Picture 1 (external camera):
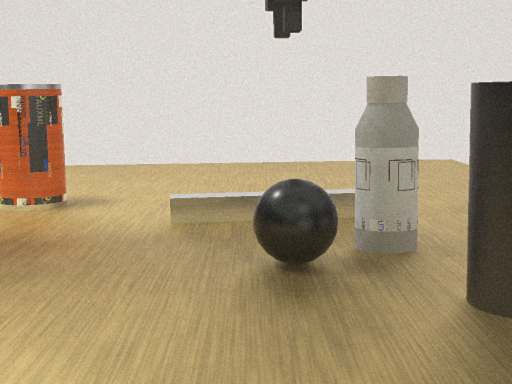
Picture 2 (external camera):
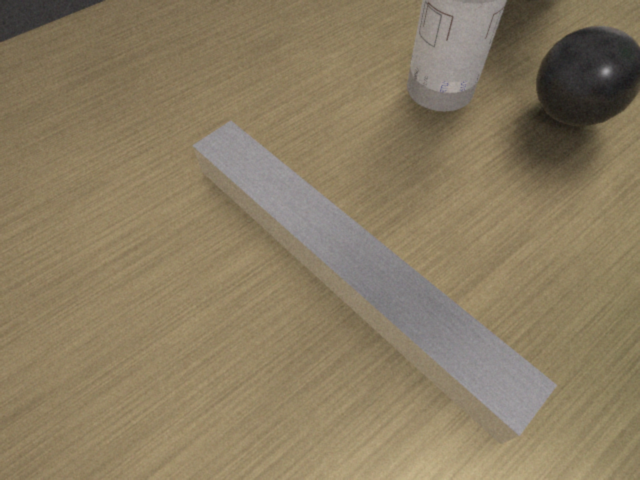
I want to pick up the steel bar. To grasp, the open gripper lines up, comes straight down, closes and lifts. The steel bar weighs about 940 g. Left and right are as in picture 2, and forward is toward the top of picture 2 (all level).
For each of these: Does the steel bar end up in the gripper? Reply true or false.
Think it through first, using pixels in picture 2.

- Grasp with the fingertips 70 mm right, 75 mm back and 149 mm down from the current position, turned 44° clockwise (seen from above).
Open fingertips: (465, 414) and (587, 413)
Their height above the table: 9 mm
Way in: a finger hits the steel bar at (468, 390).
Answer: false
